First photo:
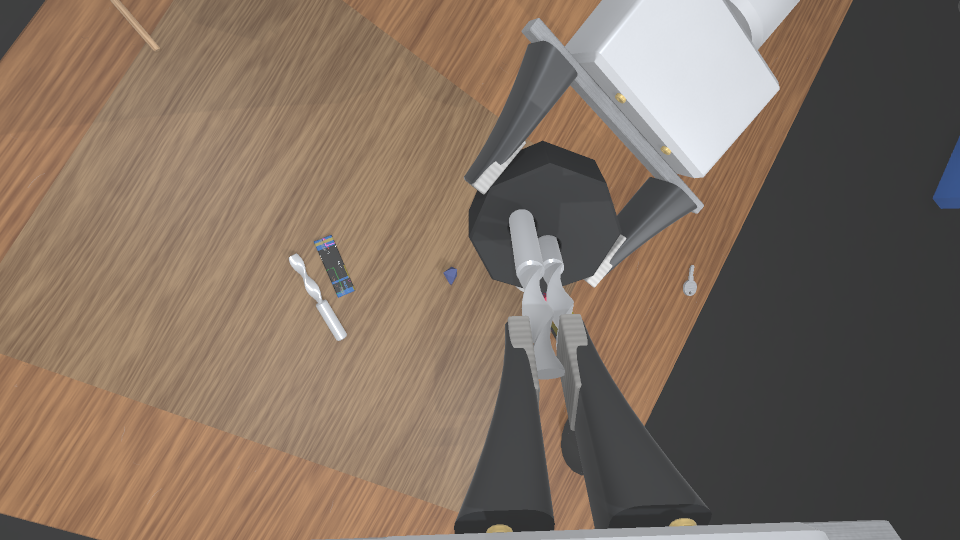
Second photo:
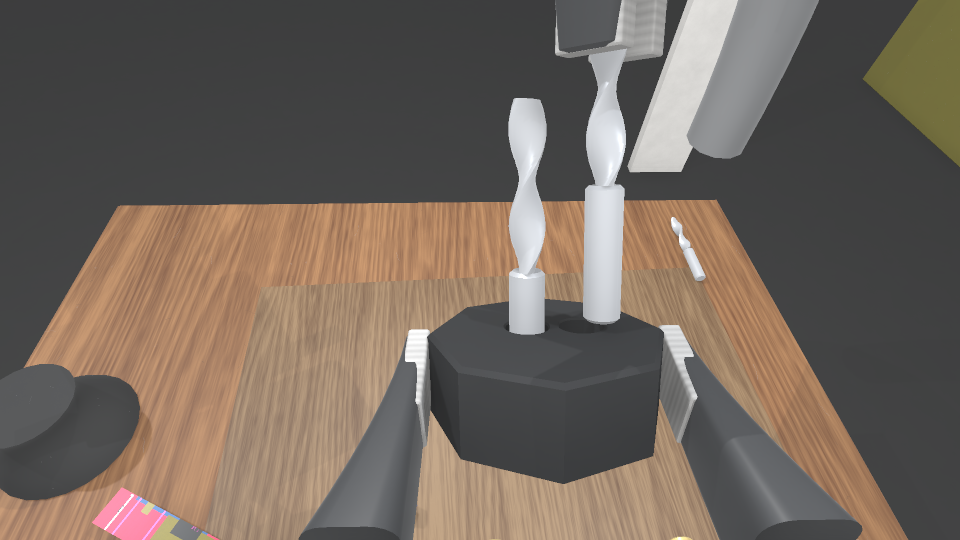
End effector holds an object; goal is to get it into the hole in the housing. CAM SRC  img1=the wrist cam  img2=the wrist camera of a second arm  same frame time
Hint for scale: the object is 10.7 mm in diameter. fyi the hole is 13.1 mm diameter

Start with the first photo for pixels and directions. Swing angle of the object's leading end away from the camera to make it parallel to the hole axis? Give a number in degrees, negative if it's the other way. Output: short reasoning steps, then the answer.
If it were straight, the object would be seen about 31° from end-on
It's seen about 32° from end-on
Its tail end leans 32 - 31 = 1° further from the camera, so its leading end points nearer to the camera
Answer: 1

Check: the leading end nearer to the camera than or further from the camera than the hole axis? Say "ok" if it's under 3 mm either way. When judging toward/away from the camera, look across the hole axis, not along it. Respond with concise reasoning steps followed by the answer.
The first photo: leading end at [520, 218], hole at [522, 227]
The second photo: leading end at [601, 319], hole at [580, 325]
Let g be the gap along the axis, d the offset away from the first photo's camera, and s the offset to the right in the first photo
s ≈ -0.2 mm
In the first photo it looks -3.8 mm out along the axis: 0.53 g + 0.85 d = -3.8
In the second photo it looks 2.0 mm out along the axis: 0.94 g + 0.13 d - 0.31 s = 2.0
Solving: g = 2.9 mm, d = -6.3 mm
Answer: nearer

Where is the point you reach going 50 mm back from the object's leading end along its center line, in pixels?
[534, 292]

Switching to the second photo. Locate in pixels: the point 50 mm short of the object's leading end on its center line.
[605, 145]

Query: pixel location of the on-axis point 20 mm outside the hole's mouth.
[582, 261]

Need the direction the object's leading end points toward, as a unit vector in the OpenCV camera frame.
[0.03, 0.97, 0.22]

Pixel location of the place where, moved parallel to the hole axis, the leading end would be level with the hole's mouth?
[600, 329]

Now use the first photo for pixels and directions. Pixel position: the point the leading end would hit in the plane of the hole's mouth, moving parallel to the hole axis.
[520, 215]
